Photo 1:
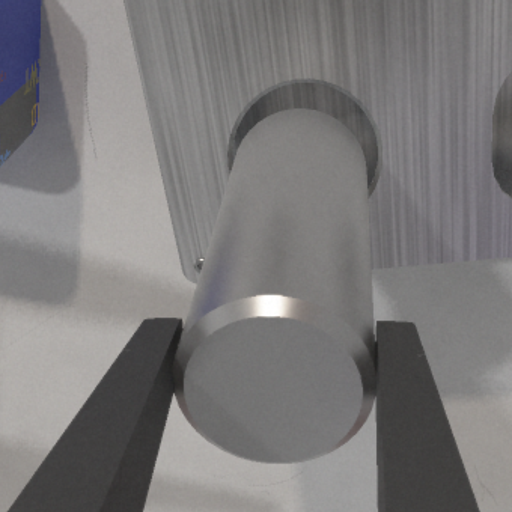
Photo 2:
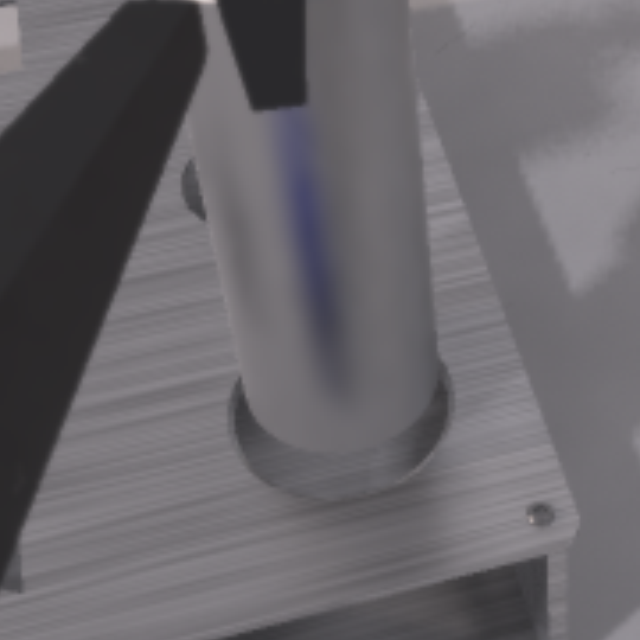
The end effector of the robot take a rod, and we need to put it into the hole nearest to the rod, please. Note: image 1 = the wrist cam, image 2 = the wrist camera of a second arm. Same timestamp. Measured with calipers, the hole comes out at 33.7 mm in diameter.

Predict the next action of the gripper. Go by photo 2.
It's lined up and straight, so guide it straight in.
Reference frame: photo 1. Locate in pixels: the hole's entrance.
(304, 159)
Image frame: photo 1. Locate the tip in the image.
(299, 173)
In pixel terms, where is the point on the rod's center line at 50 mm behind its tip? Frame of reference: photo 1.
(286, 277)
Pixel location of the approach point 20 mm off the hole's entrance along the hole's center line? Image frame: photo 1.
(299, 192)
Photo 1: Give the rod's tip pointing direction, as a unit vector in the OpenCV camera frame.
[0.09, -0.60, 0.80]
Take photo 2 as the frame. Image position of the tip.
(343, 382)
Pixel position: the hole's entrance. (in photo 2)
(341, 405)
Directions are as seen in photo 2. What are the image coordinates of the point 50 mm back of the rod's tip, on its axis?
(307, 142)
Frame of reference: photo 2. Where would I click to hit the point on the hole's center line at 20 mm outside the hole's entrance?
(328, 321)
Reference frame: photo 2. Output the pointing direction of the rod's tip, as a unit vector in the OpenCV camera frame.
[0.02, 0.72, 0.69]
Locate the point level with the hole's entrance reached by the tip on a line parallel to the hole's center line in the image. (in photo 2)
(347, 408)
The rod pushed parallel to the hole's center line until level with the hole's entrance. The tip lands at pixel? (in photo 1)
(301, 162)
